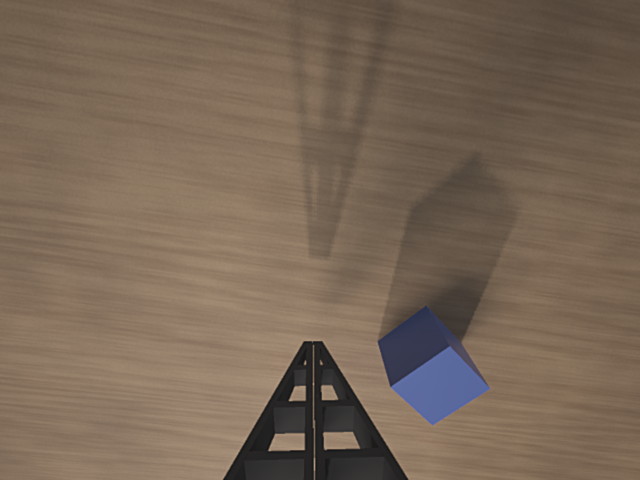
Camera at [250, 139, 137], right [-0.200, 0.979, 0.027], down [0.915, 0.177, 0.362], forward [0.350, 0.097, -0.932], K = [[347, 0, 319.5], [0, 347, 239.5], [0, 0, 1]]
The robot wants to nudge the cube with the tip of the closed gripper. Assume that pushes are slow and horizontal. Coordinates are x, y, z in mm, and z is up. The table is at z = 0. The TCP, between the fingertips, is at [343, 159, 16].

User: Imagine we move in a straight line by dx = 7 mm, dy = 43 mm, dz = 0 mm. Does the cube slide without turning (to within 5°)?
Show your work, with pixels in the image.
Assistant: The push goes from [313, 345] to [404, 371].
In the image, it goes mostly right.
The center of mass is at [429, 363].
The push's line passes below the center of mass.
Pushing right, below the center of mass, turns it counterclockwise.
Answer: No.

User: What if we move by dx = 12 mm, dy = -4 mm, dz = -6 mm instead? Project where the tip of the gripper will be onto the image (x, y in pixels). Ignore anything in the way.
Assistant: [298, 357]
